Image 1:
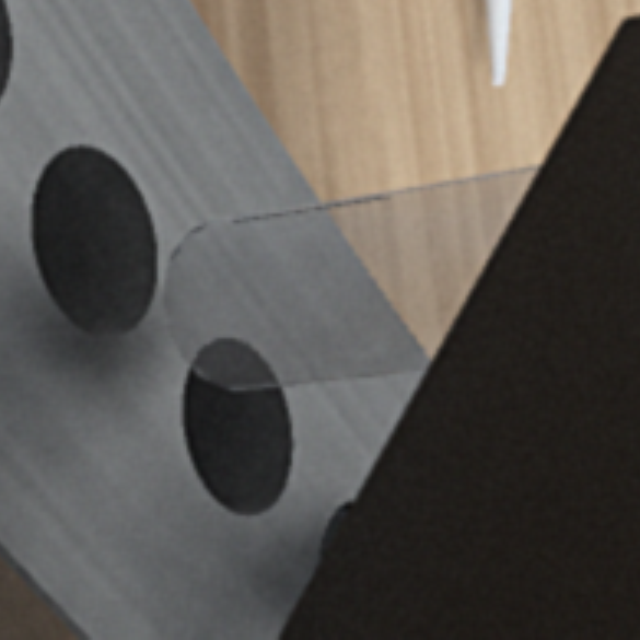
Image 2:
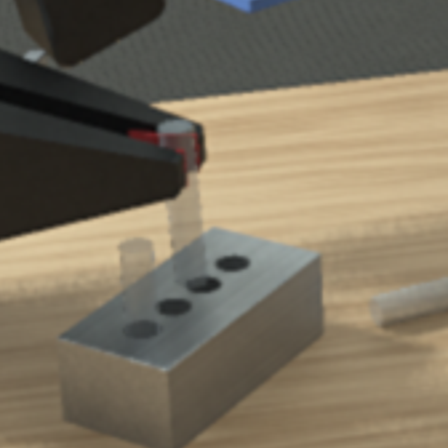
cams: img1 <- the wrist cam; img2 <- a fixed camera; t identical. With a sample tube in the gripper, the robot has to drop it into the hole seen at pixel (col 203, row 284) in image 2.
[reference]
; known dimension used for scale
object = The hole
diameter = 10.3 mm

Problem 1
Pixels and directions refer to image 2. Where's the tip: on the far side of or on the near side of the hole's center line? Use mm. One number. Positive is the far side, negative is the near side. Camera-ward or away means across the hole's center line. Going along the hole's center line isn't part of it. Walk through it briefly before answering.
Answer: Image 2: tip at (191, 281), hole at (203, 284)
Image 1: tip at (214, 306), hole at (96, 241)
Let g be the gap along the axis, d the offset away from image 2's camera, and s the offset to the right in image 2
s ≈ -3.2 mm
In image 2 it looks 1.2 mm out along the axis: 0.89 g + 0.46 d = 1.2
In image 1 it looks 5.5 mm out along the axis: 0.77 g - 0.61 d + 0.2 s = 5.5
Solving: g = 4.0 mm, d = -5.1 mm
=> -5.1

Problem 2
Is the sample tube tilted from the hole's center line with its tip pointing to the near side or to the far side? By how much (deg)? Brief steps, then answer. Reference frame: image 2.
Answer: If it were straight, the sample tube would be seen about 62° from end-on
It's seen about 64° from end-on
Its rear end leans 64 - 62 = 2° to the far side, so its tip points to the near side
=> 2° to the near side

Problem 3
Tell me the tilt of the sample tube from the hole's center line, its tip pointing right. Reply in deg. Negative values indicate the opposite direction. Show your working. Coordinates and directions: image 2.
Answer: Tip at (191, 281)
30 mm back along its center line: (181, 182)
If it were straight, that would be at (185, 183)
The difference has a component of 3.7 px left
At about 3.7 px/mm, that's 3.7 / 3.7 = 1.0 mm
Its rear end leans asin(1.0 / 30) = 2° that way, so its tip points right
=> 2
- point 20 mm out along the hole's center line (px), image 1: (412, 180)
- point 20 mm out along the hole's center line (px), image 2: (199, 220)
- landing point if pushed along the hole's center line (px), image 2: (192, 293)
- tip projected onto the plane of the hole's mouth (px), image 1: (157, 315)
